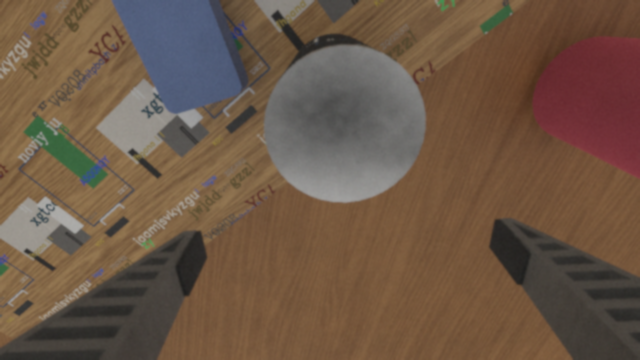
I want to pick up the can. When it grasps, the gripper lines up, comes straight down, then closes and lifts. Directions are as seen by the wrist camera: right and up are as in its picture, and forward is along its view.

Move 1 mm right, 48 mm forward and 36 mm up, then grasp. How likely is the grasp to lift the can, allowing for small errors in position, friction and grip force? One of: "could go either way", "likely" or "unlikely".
could go either way

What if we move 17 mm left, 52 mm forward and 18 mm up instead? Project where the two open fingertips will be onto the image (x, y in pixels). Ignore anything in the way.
(206, 190) and (407, 182)
